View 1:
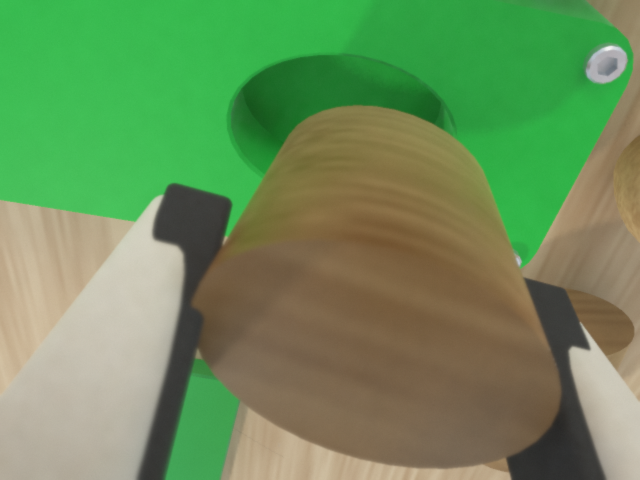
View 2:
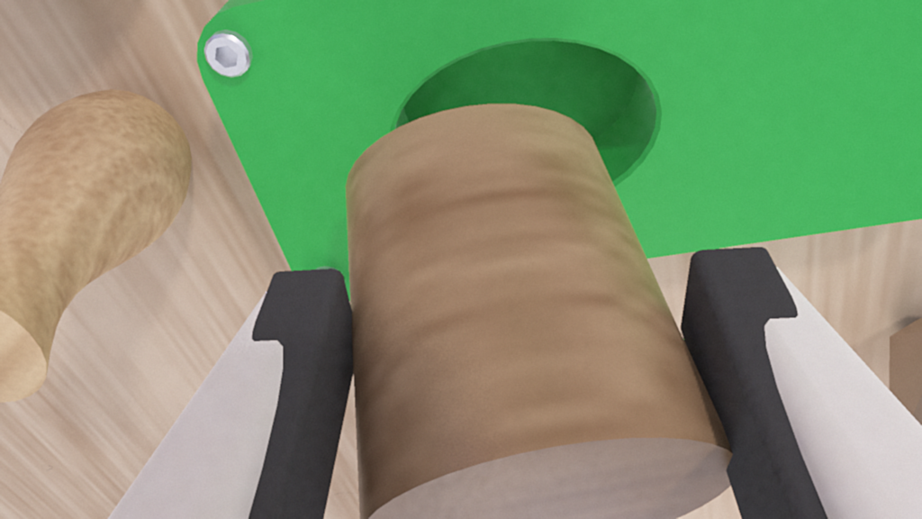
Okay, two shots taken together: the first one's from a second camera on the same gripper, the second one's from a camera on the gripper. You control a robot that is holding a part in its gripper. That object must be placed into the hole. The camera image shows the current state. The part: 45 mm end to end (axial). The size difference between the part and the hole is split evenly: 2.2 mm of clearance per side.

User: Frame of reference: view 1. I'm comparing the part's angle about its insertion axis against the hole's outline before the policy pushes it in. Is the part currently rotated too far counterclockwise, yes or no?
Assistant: No.
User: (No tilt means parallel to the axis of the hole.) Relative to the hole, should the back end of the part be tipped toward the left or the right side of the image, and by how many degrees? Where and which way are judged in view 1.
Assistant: Toward the right side, 4 degrees
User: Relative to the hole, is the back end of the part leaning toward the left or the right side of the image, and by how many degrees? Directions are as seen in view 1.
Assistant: Toward the left side, 4 degrees
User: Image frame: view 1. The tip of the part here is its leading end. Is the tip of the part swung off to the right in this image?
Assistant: Yes.
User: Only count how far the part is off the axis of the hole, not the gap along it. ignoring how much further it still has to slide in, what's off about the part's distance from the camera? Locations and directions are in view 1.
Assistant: it's too far
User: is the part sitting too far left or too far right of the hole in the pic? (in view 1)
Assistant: too far right
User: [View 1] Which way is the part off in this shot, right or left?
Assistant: It's off to the right.
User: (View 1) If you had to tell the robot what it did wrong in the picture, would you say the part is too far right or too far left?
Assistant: I'd say it's too far right.
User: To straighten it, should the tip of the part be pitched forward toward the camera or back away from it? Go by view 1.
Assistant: The tip should be pitched forward toward the camera.
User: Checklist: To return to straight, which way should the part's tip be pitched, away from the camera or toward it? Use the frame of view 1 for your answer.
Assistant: The tip should be pitched 12° toward the camera.
